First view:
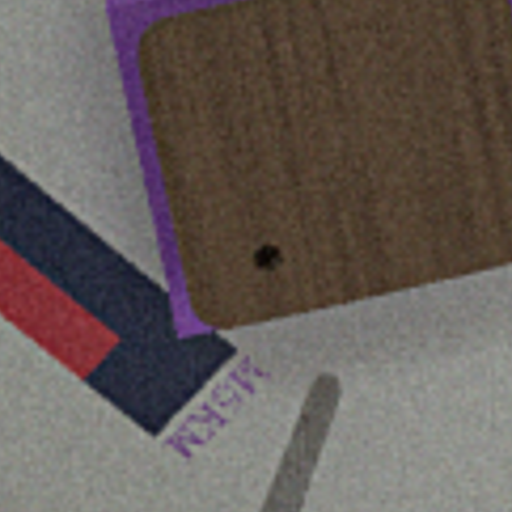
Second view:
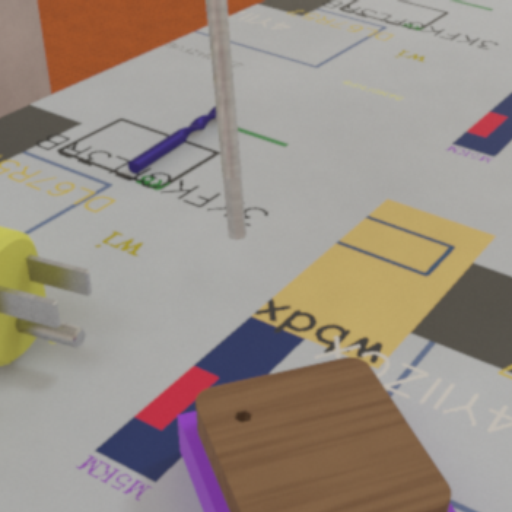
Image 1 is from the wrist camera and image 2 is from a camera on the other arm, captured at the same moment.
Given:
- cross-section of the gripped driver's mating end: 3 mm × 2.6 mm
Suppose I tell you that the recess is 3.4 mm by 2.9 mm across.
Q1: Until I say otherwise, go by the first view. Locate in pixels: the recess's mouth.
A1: (267, 258)
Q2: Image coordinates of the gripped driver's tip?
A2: (327, 386)
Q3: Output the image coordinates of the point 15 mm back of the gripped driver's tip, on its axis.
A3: (303, 452)
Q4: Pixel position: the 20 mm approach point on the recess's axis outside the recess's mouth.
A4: (284, 310)
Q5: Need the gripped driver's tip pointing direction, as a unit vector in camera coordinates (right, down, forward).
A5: [0.31, -0.12, 0.94]
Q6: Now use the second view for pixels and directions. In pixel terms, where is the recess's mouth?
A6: (243, 415)
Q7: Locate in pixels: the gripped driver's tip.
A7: (237, 237)
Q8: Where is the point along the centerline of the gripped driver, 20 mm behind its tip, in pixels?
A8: (226, 111)
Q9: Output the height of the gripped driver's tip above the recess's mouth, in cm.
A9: 4.19
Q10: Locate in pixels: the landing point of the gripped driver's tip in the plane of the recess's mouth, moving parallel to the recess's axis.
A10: (241, 423)
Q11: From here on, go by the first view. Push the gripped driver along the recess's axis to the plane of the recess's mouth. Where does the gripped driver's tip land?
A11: (285, 262)
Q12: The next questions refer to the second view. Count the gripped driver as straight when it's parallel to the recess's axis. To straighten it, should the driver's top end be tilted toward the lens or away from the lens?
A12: Toward the lens, 14 degrees.
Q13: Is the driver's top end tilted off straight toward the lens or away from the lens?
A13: Away from the lens, 14 degrees.
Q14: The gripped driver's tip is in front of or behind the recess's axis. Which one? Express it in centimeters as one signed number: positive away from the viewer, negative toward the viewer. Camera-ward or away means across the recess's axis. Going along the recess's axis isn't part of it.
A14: -0.21
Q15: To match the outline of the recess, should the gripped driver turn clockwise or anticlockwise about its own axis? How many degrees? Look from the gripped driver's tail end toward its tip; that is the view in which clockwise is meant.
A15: Unclear from this view: somewhere between 8° clockwise and 24° anticlockwise. A closer look or another angle would help.
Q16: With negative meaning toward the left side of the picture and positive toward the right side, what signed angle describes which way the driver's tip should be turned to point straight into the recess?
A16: -4°
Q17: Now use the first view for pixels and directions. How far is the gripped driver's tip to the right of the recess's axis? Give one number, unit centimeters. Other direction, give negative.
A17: 0.18
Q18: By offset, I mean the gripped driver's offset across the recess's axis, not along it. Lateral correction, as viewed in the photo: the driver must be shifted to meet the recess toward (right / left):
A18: Left
